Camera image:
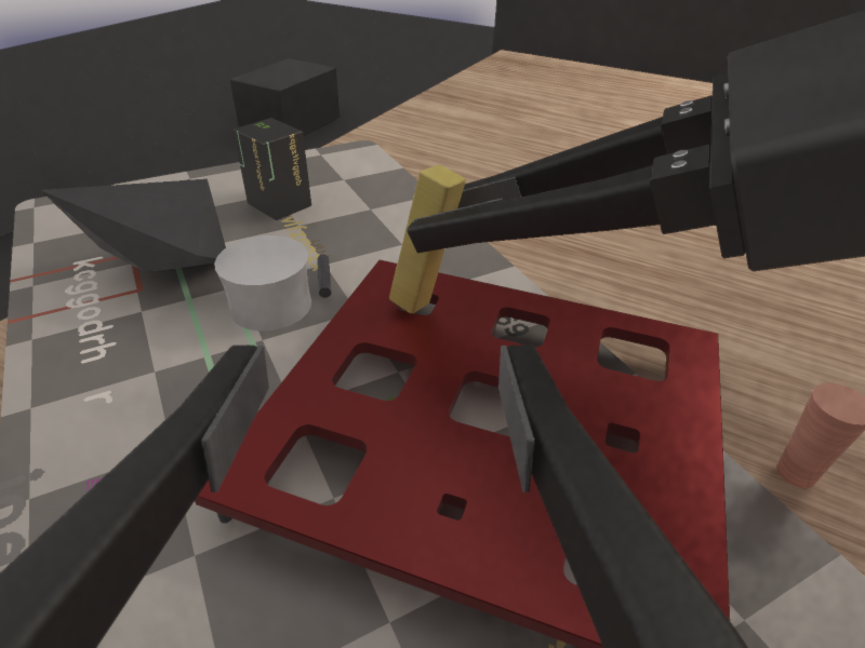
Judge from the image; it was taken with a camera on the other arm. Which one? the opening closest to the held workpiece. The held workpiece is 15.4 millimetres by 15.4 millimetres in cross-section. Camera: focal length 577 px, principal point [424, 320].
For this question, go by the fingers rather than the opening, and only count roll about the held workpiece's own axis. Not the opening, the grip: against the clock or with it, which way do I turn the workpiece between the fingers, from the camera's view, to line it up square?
against
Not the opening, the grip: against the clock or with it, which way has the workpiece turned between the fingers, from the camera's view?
with
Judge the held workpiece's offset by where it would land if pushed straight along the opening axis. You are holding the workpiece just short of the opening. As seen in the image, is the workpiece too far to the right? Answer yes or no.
No
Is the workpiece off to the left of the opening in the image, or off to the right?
It's off to the left.
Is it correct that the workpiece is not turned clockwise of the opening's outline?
No
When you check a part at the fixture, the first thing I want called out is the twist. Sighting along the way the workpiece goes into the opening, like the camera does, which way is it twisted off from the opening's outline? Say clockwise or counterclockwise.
clockwise
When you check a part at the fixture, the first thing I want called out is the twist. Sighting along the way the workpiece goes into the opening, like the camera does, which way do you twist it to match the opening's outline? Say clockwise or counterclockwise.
counterclockwise
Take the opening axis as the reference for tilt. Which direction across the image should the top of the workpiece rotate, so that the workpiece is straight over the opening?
Left
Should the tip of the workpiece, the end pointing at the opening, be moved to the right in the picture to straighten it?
Yes
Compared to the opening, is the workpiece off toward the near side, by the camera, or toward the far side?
Toward the near side, 2.8 mm.
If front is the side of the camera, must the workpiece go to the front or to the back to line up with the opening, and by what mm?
To the back, 2.8 mm.
